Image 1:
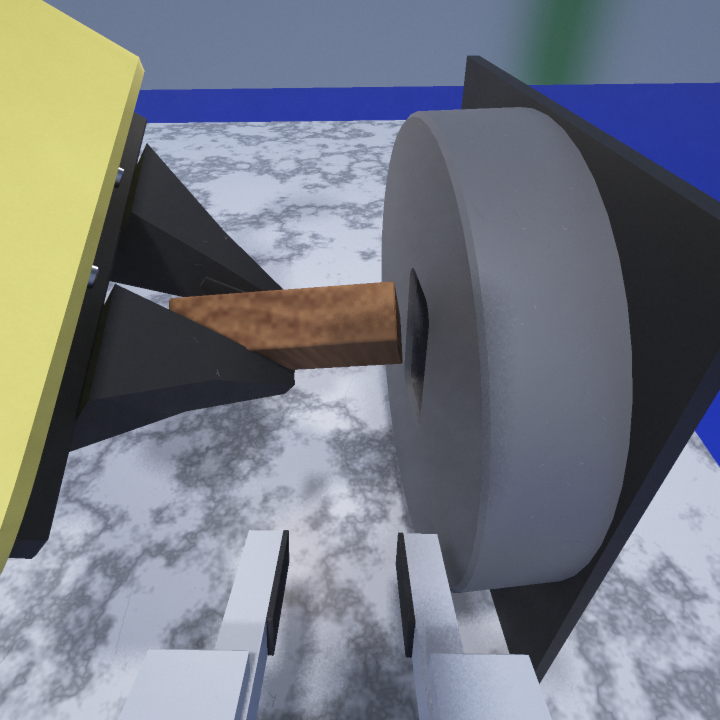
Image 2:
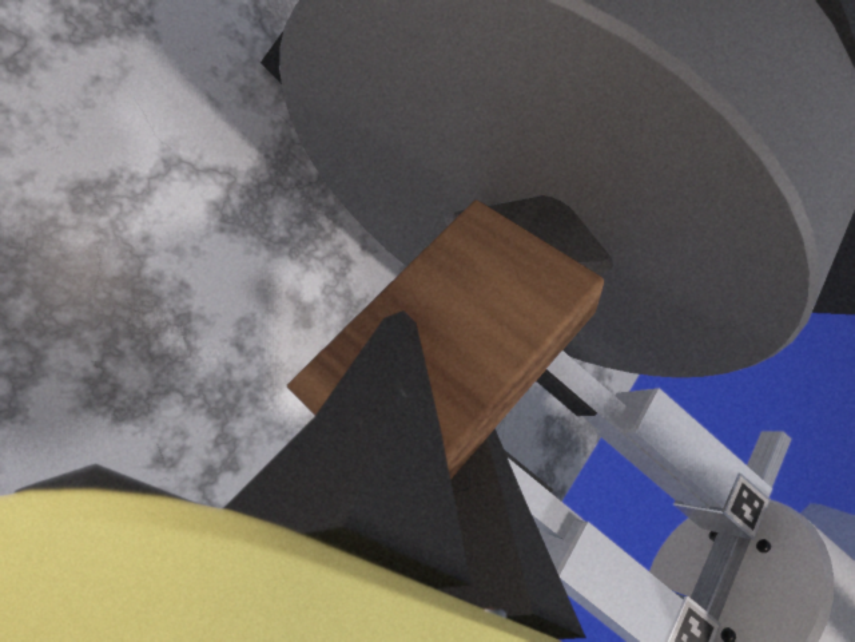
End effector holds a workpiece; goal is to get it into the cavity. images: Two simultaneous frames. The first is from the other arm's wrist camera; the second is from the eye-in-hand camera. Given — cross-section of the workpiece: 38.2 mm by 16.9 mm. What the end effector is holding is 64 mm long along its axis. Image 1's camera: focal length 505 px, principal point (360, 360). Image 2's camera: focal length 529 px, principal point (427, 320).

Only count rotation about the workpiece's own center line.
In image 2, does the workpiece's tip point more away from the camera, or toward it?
away
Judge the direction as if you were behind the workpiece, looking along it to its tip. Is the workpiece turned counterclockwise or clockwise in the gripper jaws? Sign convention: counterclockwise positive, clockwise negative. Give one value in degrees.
-23.8
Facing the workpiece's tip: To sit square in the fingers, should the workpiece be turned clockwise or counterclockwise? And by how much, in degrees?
clockwise, 23.8 deg
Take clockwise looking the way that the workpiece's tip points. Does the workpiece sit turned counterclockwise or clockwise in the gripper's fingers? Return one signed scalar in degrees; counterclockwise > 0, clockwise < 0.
-23.8
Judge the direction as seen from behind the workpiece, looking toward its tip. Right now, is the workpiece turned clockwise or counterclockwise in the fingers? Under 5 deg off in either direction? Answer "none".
clockwise
